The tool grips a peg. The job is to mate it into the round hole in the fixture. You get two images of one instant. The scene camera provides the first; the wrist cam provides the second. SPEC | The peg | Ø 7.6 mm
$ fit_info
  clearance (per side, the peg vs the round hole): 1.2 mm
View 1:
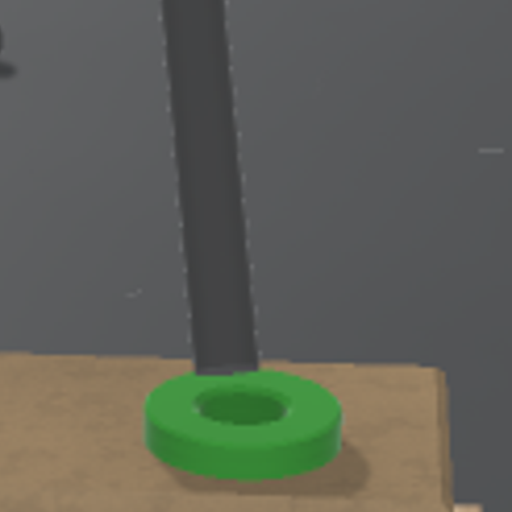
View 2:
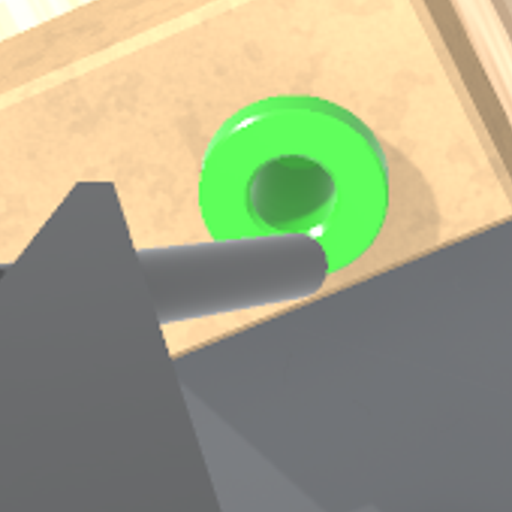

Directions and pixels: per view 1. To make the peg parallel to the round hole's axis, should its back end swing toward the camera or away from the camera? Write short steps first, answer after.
If it were straight, the peg would be seen about 67° from end-on
It's seen about 98° from end-on
Its back end leans 98 - 67 = 31° away from the camera, so its tip points toward the camera
=> toward

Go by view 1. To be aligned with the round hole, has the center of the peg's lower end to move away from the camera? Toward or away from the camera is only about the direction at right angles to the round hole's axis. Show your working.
View 1: tip at [226, 370], round hole at [242, 404]
View 2: tip at [297, 265], round hole at [293, 197]
Let g be the gap along the axis, d the offset away from view 1's camera, and s the offset to the right in view 1
s ≈ -1.8 mm
In view 1 it looks 3.8 mm out along the axis: 0.92 g + 0.4 d = 3.8
In view 2 it looks 7.8 mm out along the axis: 0.46 g - 0.75 d - 0.47 s = 7.8
Solving: g = 6.4 mm, d = -5.3 mm
=> yes

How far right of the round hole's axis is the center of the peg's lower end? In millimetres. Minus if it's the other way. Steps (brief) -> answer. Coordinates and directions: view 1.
Tip at [226, 370], round hole at [242, 404]
Gap along the axis ≈ 6.5 mm
Pushed straight in, it lands at [226, 422]
Its miss has a component of 16.1 px left
Scale that way ≈ 8.81 px/mm
Offset = 16.1 / 8.81 = 1.8 mm
=> -1.8

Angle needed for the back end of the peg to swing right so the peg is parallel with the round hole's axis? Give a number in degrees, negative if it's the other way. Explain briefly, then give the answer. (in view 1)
Tip at [226, 370]
30 mm back along its center line: [203, 115]
If it were straight, that would be at [228, 125]
The difference has a component of 26.4 px left
At about 8.89 px/mm, that's 26.4 / 8.89 = 3.0 mm
Its back end leans asin(3.0 / 30) = 6° that way, so its tip points right
=> 6
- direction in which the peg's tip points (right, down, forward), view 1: [0.05, 0.97, -0.25]
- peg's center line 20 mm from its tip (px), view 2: [230, 275]
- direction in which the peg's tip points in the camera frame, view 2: [0.30, 0.08, 0.95]
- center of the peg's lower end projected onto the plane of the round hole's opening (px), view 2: [299, 238]
